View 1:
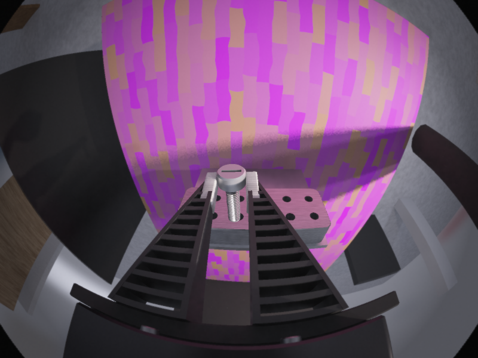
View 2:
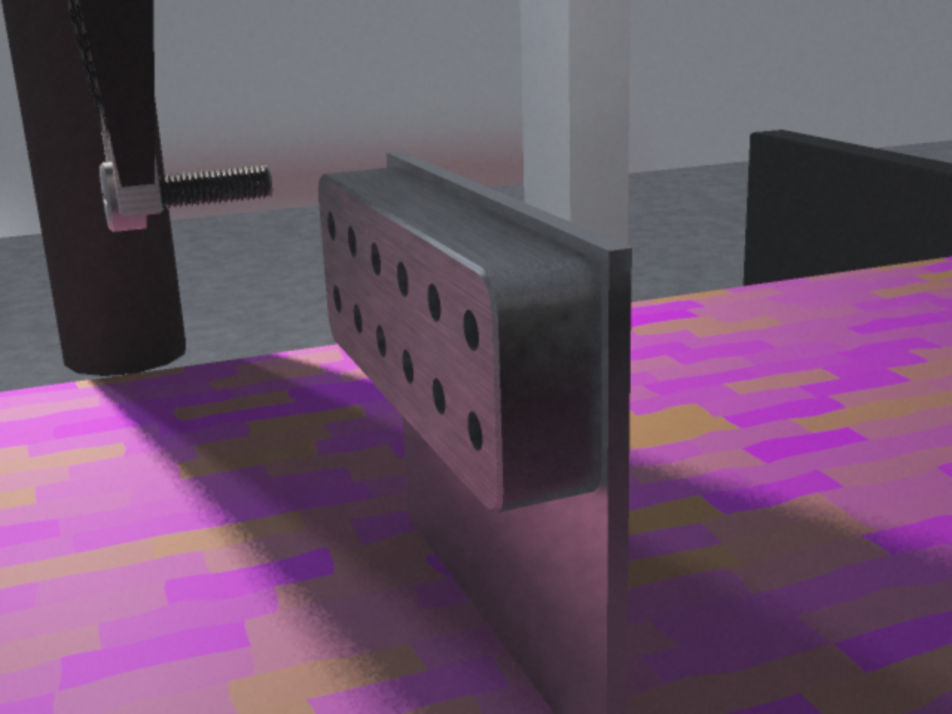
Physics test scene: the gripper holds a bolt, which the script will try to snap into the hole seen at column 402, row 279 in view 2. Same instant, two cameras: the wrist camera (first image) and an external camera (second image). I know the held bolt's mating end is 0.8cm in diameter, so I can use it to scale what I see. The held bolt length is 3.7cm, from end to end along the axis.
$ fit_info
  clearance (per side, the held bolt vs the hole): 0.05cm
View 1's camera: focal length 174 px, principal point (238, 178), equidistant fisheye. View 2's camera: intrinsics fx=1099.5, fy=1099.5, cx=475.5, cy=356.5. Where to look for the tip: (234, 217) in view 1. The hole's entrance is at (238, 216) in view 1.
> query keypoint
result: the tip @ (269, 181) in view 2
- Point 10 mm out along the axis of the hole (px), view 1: (238, 209)
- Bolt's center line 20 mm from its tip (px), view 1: (232, 195)
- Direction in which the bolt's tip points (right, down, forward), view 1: [0.03, 0.80, 0.60]
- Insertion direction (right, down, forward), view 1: [0.03, 0.80, 0.60]
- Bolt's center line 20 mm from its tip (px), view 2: (181, 190)
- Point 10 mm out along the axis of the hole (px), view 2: (364, 284)
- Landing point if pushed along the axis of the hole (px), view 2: (396, 168)
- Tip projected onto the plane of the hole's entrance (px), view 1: (236, 243)
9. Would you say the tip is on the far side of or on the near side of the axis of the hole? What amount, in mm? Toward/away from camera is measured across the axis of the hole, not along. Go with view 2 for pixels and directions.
6.6 mm to the near side
